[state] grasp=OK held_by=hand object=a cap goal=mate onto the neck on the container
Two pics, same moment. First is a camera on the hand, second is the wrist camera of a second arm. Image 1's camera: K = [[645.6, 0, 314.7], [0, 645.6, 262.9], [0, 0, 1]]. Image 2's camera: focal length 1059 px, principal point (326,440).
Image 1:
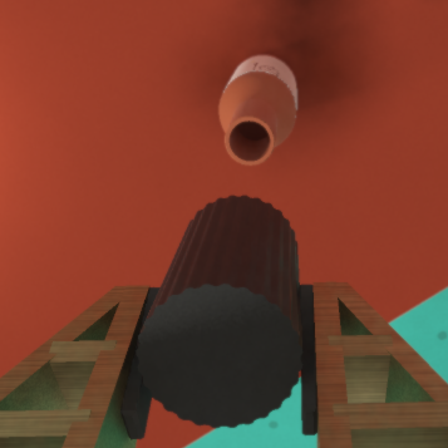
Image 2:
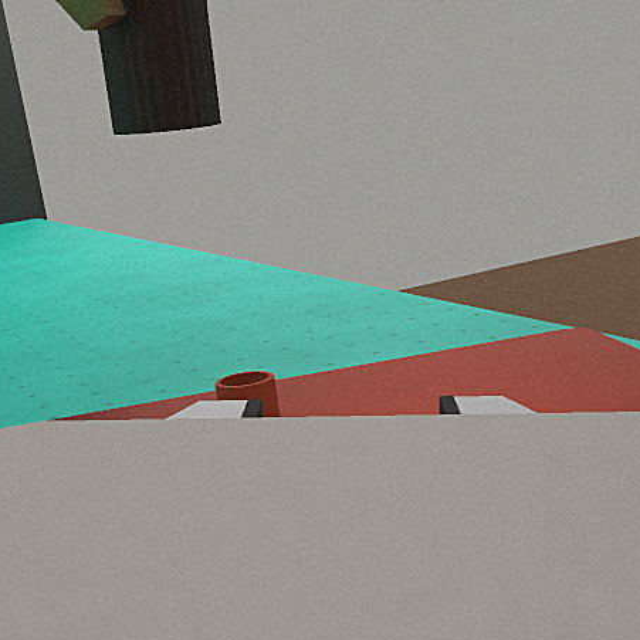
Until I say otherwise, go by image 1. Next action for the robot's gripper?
Swing the cap's tail end 3° away from the camera, pivoting on its leading end. Shift the cap 2.7 mm left and 5.5 mm towards the camera. Then guide it straight on.
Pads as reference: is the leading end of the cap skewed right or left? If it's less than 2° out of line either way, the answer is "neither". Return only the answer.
neither
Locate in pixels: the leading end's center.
(240,250)
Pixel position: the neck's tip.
(249,141)
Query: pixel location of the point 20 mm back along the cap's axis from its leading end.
(229,309)
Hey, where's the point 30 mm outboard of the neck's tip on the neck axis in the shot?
(237,187)
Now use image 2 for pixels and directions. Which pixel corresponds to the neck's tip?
(244,378)
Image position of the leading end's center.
(167,128)
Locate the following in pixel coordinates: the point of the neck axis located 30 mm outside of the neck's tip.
(216,199)
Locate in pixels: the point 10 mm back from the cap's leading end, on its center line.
(158,61)
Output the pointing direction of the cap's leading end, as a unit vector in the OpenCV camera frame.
[0.09, 0.93, 0.34]
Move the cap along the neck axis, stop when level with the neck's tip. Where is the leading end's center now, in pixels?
(210,381)
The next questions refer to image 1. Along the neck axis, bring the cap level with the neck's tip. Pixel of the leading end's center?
(256,170)
